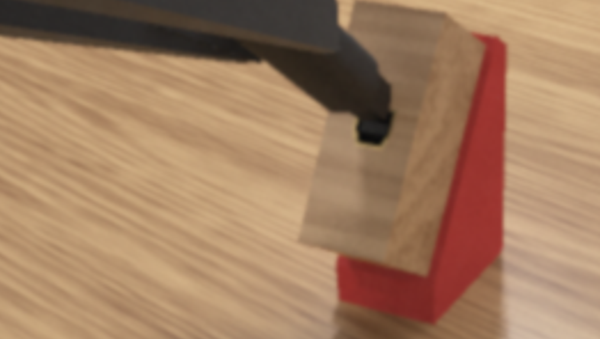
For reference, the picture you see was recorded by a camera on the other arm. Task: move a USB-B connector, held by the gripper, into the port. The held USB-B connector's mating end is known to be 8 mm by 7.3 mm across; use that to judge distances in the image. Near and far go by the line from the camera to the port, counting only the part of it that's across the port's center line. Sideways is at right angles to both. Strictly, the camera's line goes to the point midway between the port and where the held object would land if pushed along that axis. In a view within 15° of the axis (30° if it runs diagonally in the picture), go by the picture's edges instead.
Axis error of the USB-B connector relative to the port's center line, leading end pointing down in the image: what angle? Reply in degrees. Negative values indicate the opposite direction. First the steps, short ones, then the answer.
Leading end at (374, 104)
20 mm back along its center line: (333, 69)
If it were straight, that would be at (330, 79)
The difference has a component of 10.2 px up in the image
At about 5.29 px/mm, that's 10.2 / 5.29 = 1.9 mm
Its tail end leans asin(1.9 / 20) = 5° that way, so its leading end points down in the image
=> 5
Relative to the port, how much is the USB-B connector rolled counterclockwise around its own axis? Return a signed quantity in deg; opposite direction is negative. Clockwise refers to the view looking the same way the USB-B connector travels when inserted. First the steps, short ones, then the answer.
Across its leading end, its midline runs from (373, 121) to (375, 87)
Matched to the port, that would run from (369, 121) to (379, 87)
So it's rolled about 14° counterclockwise
=> 14
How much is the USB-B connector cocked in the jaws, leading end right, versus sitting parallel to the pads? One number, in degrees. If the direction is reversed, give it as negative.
-3
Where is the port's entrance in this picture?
(373, 127)
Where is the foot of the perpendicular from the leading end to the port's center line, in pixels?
(368, 124)
